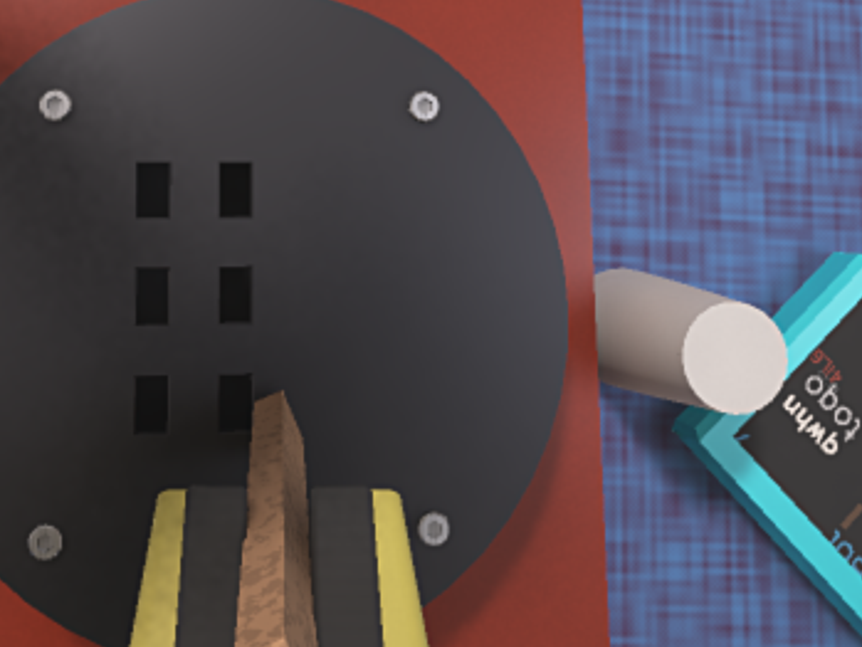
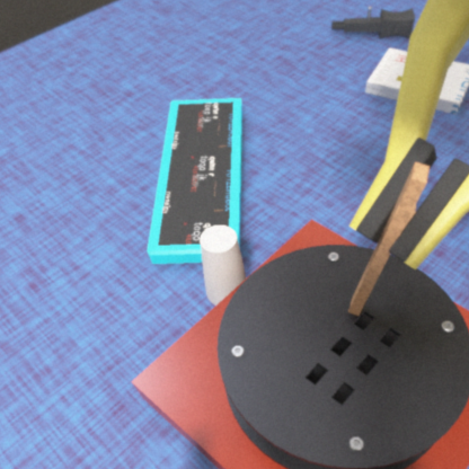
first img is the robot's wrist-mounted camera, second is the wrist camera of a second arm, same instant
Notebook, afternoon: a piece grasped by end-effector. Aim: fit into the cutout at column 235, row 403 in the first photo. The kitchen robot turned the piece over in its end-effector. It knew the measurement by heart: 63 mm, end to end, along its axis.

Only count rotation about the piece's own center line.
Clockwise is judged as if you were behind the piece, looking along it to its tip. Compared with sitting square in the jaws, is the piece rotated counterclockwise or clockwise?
counterclockwise
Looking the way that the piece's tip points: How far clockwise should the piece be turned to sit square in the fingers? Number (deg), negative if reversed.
23.0
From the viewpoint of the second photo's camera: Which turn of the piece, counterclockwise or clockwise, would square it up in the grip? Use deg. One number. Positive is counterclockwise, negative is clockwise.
-23.0
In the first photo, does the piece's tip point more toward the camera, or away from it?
away
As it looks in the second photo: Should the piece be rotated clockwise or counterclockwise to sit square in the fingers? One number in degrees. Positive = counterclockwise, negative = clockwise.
-23.0
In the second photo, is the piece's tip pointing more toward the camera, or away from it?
away
